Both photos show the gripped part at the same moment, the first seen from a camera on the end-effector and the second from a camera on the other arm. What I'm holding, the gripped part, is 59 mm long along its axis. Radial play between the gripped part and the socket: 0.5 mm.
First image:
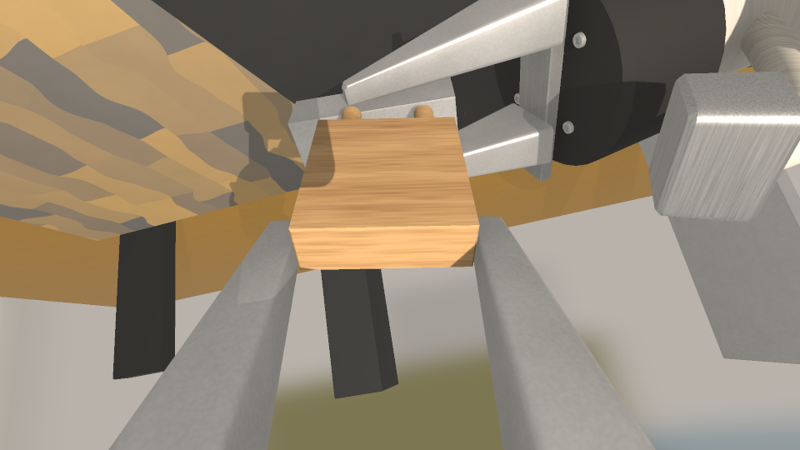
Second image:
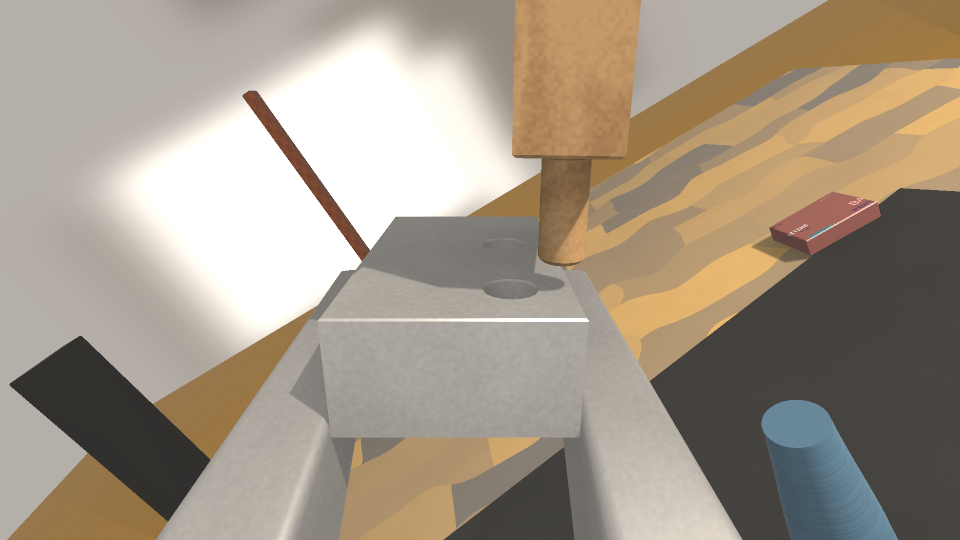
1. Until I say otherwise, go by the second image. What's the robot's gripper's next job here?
Roll the gripped part 8.7° counterclockwise, as seen from its tail end. Shift the gripped part 8 mm left and 1 mm toward the camera. Then slide it straight in.
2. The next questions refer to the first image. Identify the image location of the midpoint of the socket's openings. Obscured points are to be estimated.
(393, 130)
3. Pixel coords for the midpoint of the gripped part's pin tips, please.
(387, 113)
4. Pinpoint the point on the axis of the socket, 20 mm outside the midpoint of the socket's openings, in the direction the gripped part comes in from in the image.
(393, 165)
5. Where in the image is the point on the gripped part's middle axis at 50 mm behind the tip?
(385, 221)
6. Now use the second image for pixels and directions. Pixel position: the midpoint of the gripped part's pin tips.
(560, 238)
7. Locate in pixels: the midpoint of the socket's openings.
(506, 263)
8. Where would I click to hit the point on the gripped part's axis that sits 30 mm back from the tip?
(572, 24)
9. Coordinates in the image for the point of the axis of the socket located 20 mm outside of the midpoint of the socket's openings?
(508, 130)
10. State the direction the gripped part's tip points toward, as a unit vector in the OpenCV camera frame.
[0.00, 0.95, 0.32]
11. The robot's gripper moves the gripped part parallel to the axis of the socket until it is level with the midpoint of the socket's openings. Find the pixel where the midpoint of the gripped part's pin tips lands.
(559, 262)
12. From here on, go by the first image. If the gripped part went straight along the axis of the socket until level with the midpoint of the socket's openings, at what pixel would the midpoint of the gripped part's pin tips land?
(387, 108)
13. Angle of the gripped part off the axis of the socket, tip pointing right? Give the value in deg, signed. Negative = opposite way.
0.0
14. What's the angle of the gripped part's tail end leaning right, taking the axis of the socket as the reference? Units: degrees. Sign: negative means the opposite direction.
0.0
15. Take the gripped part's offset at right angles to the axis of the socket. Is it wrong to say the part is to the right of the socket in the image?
Yes
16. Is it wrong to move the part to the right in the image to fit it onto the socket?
No
